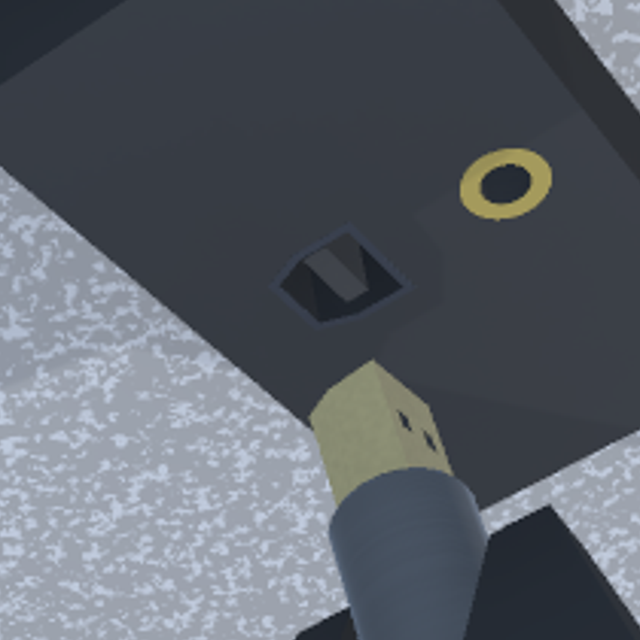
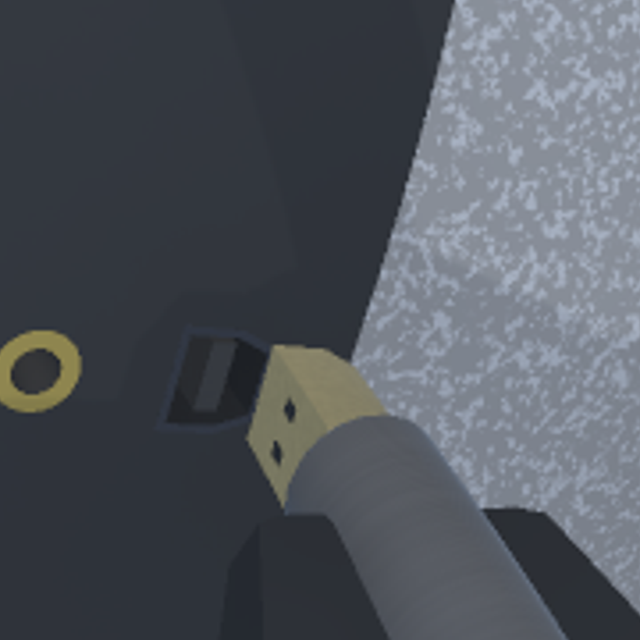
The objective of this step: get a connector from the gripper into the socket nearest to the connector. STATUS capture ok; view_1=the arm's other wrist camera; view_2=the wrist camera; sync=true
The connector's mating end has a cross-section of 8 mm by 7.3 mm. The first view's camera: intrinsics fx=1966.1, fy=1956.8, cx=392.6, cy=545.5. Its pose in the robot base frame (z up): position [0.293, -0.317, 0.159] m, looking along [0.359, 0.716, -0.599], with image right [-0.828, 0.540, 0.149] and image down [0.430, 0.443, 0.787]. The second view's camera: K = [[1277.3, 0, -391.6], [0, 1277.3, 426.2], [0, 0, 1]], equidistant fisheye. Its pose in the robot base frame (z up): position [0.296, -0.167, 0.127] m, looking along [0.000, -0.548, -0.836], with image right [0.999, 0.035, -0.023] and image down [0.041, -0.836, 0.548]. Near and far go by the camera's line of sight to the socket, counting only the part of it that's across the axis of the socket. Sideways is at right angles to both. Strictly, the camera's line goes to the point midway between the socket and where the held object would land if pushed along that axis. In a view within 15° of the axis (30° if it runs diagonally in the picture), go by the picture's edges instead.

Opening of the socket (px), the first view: (337,282)
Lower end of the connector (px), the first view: (364,405)
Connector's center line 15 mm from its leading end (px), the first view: (409,544)
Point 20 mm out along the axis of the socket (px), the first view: (372,468)
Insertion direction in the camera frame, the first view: [-0.15, -0.79, 0.60]
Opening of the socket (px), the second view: (218,382)
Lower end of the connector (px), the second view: (302,394)
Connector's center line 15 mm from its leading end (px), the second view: (375,511)
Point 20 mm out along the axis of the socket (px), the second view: (318,533)
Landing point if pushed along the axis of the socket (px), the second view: (255,333)
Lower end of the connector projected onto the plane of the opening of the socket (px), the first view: (348,323)

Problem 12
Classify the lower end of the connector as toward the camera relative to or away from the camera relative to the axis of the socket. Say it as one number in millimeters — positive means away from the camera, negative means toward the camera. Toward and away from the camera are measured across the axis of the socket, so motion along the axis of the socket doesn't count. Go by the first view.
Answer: 5

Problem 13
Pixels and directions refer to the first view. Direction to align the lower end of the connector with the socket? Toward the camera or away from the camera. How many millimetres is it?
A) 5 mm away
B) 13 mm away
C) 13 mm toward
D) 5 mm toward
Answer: D

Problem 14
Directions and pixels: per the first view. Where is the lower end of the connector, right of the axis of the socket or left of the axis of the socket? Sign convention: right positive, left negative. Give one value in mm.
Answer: 0

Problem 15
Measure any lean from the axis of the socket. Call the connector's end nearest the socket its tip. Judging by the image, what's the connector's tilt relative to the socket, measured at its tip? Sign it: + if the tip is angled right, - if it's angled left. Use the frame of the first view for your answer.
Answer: -5.5°

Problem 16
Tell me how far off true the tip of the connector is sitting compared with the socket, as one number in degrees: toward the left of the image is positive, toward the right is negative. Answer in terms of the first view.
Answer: 5.5°

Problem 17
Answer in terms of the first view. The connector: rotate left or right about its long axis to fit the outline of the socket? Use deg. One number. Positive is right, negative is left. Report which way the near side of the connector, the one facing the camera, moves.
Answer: 2.0

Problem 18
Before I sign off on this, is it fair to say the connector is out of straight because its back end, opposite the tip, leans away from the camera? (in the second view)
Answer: No

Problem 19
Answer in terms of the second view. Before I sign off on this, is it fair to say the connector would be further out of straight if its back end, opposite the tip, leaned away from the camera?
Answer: No
